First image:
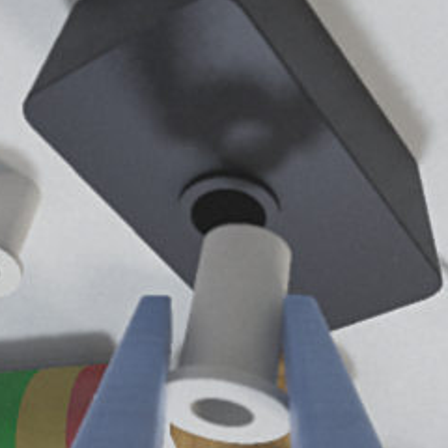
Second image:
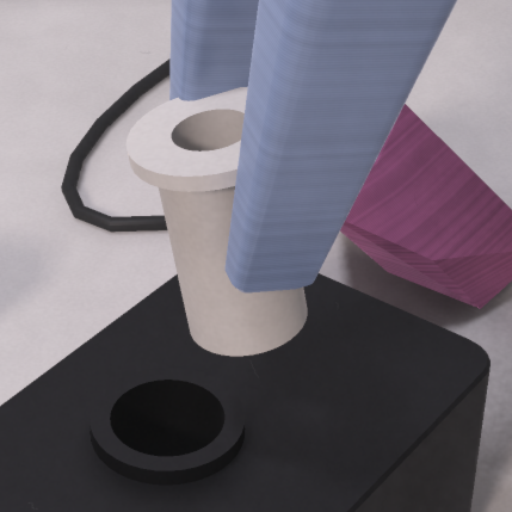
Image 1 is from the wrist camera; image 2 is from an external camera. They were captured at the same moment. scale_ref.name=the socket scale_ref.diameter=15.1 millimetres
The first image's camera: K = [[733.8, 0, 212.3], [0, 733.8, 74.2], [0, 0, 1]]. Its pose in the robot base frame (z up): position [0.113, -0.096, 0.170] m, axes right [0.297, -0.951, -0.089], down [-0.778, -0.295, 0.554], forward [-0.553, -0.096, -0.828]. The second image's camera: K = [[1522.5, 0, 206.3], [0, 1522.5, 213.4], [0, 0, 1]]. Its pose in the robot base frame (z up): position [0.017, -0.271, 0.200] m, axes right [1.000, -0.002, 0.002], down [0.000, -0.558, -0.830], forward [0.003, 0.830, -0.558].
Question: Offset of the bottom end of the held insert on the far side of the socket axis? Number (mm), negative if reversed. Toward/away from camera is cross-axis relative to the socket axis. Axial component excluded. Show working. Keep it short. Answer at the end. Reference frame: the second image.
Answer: The second image: tip at [248, 318], socket at [167, 416]
The first image: tip at [246, 251], socket at [228, 216]
Let g be the gap along the axis, d the offset away from the second image's camera, and s the offset to the right in the second image
s ≈ 10.2 mm
In the second image it looks 11.9 mm out along the axis: 0.75 g + 0.66 d - 0.02 s = 11.9
In the first image it looks 3.7 mm across the axis (right is positive): -0.97 d + 0.24 s = 3.7
Solving: g = 17.3 mm, d = -1.3 mm
Final answer: -1.3
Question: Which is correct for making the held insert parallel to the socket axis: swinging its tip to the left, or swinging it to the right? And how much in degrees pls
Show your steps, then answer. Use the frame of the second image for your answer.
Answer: Tip at [248, 318]
20 mm back along its center line: [221, 182]
If it were straight, that would be at [251, 182]
The difference has a component of 29.1 px to the left
At about 8.56 px/mm, that's 29.1 / 8.56 = 3.4 mm
Its rear end leans asin(3.4 / 20) = 10° that way, so its tip points to the right
Final answer: left, 10°
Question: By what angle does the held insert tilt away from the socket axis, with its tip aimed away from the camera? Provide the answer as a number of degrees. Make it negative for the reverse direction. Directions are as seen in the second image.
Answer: -1
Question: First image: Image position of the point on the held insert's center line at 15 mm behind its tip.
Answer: [234, 333]
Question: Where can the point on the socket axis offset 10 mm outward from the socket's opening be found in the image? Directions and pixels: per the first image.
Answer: [224, 255]
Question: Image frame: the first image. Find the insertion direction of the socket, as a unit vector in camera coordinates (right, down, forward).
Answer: [0.09, -0.55, 0.83]
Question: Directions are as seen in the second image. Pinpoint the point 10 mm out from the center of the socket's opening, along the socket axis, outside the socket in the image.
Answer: [166, 357]
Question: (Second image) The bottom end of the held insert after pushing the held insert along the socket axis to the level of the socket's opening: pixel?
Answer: [245, 423]
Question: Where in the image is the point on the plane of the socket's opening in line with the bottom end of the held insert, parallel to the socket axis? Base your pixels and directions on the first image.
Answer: [251, 182]
